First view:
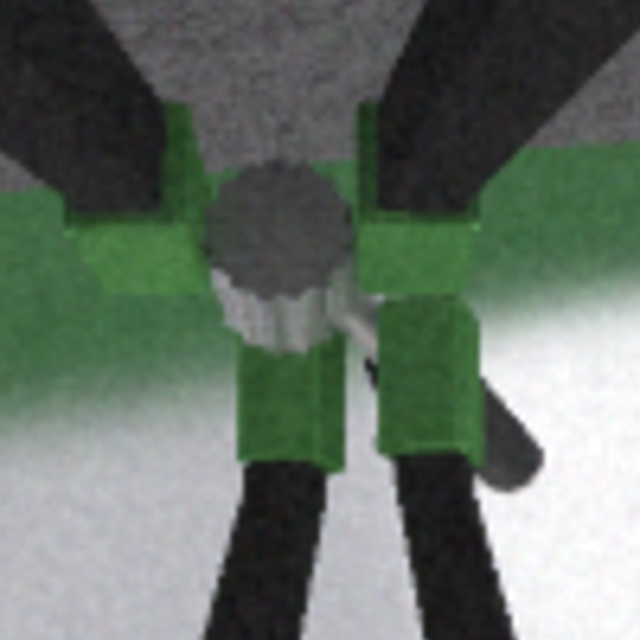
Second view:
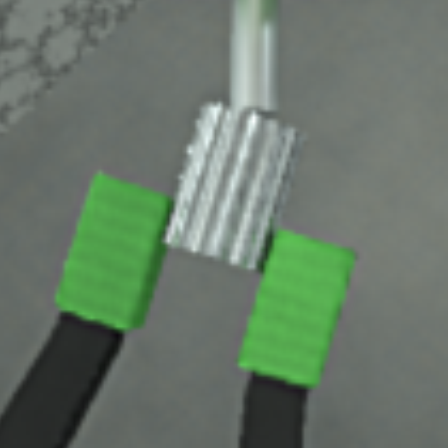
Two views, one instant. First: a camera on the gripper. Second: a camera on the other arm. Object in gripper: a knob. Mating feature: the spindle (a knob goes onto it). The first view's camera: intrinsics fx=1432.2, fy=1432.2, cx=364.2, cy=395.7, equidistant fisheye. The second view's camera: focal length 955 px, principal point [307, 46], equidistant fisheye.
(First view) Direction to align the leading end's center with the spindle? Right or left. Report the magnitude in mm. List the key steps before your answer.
Leading end at [287, 290], spindle at [297, 249]
Gap along the axis ≈ 2.2 mm
Pushed straight on, it lands at [293, 296]
Its miss has a component of 3.3 px left
Scale that way ≈ 8.76 px/mm
Offset = 3.3 / 8.76 = 0.4 mm
Answer: Right, 0.4 mm
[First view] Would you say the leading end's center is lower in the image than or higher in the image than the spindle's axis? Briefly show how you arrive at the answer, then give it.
Leading end at [287, 290], spindle at [297, 249]
Gap along the axis ≈ 2.2 mm
Pushed straight on, it lands at [293, 296]
Its miss has a component of 46.8 px down in the image
Scale that way ≈ 8.73 px/mm
Offset = 46.8 / 8.73 = 5.4 mm
Answer: Lower
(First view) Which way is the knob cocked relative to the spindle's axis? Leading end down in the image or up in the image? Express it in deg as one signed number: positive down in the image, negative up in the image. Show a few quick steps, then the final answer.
Leading end at [287, 290]
10 mm back along its center line: [282, 259]
If it were straight, that would be at [254, 261]
The difference has a component of 0.3 px up in the image
At about 9.43 px/mm, that's 0.3 / 9.43 = 0.0 mm
Its tail end leans asin(0.0 / 10) = 0° that way
Answer: 0
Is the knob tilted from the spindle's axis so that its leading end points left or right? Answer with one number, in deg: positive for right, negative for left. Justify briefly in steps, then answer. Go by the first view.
Leading end at [287, 290]
10 mm back along its center line: [282, 259]
If it were straight, that would be at [254, 261]
The difference has a component of 26.5 px right
At about 9.43 px/mm, that's 26.5 / 9.43 = 2.8 mm
Its tail end leans asin(2.8 / 10) = 16° that way, so its leading end points left
Answer: -16
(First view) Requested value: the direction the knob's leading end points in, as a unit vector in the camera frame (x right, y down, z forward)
[-0.01, 0.24, 0.97]
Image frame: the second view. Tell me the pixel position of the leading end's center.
[255, 122]
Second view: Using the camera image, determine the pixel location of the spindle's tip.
[254, 114]
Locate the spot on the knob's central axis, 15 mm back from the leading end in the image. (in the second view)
[222, 228]
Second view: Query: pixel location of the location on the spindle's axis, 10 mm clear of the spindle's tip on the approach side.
[253, 184]
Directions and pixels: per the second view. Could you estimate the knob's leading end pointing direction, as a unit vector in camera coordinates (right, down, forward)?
[0.28, -0.93, 0.25]
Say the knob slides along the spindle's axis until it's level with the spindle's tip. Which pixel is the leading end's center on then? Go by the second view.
[255, 106]
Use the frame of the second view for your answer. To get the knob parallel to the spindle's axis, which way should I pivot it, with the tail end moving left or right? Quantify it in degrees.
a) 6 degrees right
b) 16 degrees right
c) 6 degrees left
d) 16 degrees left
b
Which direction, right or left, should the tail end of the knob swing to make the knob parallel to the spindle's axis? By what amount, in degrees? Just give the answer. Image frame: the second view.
Right, 16 degrees
